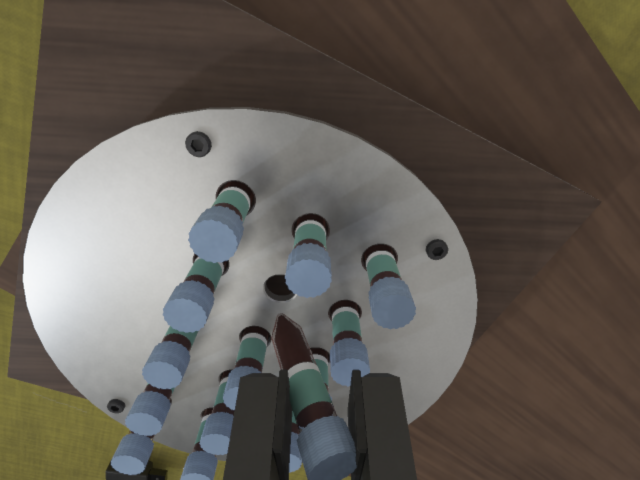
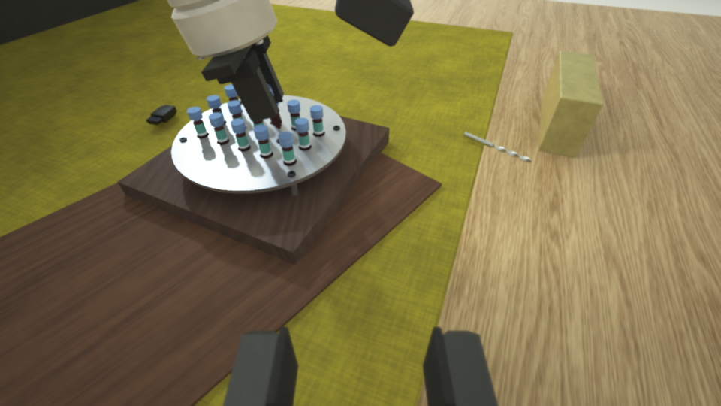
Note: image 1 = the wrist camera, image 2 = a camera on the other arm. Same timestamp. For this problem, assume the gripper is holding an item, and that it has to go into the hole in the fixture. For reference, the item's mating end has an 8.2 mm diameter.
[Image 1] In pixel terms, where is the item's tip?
(280, 315)
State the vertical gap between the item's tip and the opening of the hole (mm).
12.1
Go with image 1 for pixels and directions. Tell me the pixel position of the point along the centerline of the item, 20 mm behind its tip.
(300, 373)
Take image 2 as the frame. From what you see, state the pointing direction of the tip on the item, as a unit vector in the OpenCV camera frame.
[0.06, 0.46, 0.88]
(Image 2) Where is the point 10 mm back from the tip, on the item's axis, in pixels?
(276, 119)
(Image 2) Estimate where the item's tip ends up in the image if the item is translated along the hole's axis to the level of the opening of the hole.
(282, 141)
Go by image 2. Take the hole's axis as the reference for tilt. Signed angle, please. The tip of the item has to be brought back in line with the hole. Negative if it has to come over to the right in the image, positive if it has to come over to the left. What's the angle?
8°
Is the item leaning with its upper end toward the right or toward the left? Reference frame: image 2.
Its upper end is leaning toward the left.
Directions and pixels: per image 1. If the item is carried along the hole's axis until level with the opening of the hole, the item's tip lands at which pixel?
(284, 289)
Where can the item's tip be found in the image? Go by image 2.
(279, 128)
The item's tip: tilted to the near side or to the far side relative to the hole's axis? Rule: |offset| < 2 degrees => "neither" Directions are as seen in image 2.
far side
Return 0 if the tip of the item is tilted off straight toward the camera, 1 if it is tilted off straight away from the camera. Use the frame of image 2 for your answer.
1
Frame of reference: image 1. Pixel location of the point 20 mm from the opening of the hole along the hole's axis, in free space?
(273, 335)
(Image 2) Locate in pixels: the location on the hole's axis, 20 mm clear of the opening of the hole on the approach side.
(278, 118)
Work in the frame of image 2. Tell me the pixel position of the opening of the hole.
(282, 140)
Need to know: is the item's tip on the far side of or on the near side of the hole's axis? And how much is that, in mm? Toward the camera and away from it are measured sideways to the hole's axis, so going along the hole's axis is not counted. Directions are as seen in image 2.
1.0 mm to the near side
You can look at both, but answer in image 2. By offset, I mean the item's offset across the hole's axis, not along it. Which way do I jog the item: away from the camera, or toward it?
away
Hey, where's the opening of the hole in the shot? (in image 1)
(280, 288)
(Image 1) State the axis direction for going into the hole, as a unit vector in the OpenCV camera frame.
[0.00, -0.47, 0.88]
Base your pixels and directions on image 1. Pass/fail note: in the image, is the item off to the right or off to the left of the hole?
Off to the right
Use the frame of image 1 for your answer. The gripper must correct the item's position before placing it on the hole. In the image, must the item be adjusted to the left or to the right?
To the left
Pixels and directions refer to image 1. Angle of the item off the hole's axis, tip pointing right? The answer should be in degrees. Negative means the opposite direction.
-19
